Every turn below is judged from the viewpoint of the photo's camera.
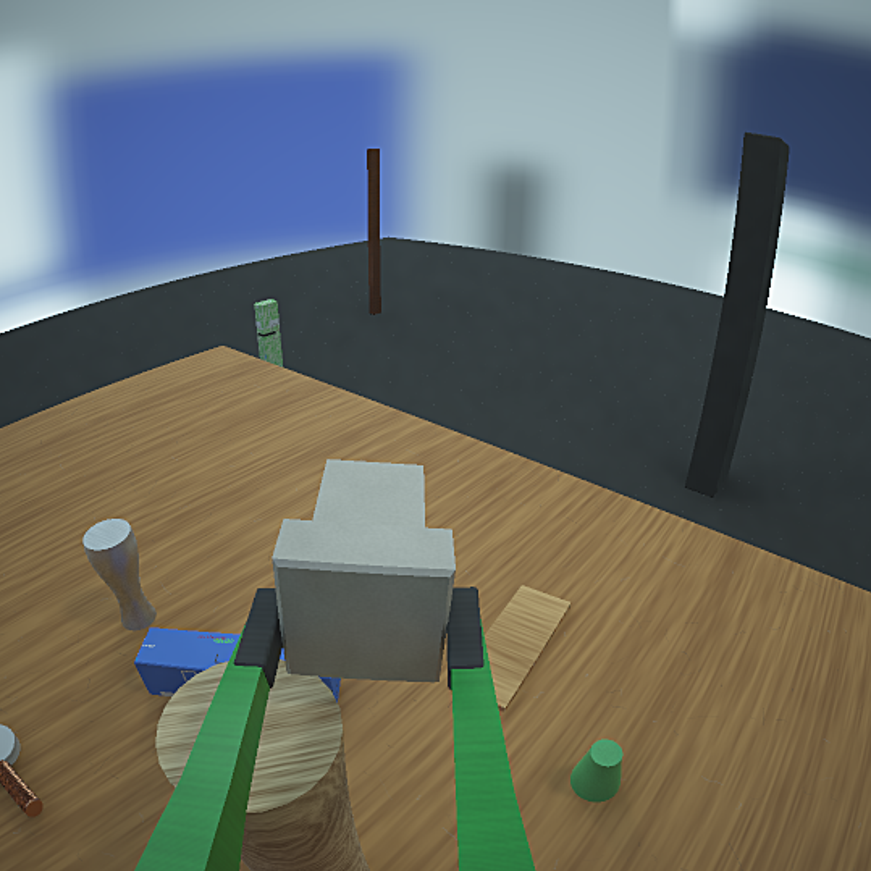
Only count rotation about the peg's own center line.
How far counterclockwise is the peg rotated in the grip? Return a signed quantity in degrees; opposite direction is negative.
-7
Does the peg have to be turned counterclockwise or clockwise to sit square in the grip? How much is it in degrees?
counterclockwise, 7 deg
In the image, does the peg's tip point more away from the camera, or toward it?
away
